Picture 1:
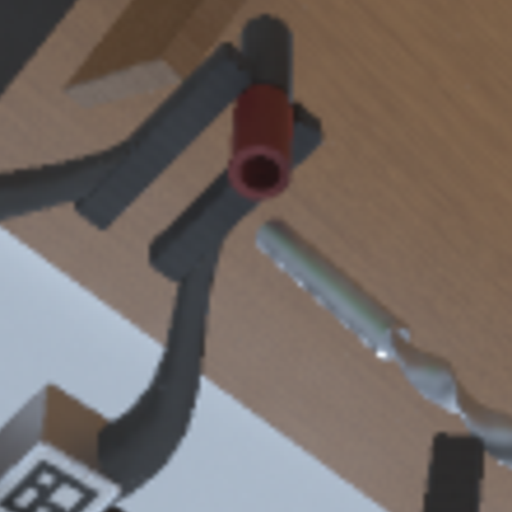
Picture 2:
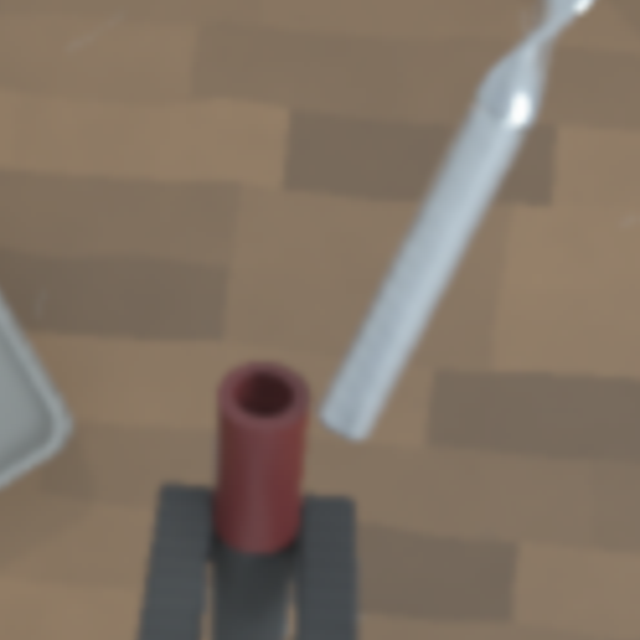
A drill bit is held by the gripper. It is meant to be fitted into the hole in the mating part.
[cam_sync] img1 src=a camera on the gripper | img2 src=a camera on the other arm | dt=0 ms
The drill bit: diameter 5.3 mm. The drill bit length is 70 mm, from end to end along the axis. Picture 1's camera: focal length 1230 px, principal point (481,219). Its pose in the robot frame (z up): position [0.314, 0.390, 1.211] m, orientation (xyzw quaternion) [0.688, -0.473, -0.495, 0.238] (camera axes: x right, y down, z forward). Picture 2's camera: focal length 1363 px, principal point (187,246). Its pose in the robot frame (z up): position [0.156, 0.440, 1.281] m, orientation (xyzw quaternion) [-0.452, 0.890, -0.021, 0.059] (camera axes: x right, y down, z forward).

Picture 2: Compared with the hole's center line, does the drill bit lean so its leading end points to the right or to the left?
Left
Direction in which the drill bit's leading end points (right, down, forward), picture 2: [-0.40, 0.87, 0.28]
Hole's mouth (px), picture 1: (260,173)
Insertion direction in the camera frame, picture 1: [-0.12, -0.55, 0.82]
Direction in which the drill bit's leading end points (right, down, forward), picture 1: [-0.63, -0.44, 0.64]
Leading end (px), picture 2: (340,427)
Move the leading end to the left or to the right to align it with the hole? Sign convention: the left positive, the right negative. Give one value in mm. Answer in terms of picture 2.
7.2
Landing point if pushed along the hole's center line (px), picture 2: (338,442)
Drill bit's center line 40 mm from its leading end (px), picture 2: (550,17)
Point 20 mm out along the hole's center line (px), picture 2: (274,231)
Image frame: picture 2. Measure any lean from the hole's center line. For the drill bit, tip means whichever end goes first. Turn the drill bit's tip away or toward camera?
away
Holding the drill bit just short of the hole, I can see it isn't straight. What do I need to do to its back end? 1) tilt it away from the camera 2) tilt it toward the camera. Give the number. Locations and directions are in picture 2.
2
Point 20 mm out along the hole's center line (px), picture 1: (256,255)
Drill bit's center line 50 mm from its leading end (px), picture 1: (489,424)
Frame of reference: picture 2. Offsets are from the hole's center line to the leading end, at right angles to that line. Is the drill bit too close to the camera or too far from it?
Too close
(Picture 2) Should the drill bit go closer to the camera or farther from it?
Farther
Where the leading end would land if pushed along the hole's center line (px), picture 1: (270,224)
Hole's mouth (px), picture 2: (264,394)
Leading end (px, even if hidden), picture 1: (270,232)
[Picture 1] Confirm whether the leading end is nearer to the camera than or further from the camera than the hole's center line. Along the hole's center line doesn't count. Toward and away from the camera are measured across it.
Further
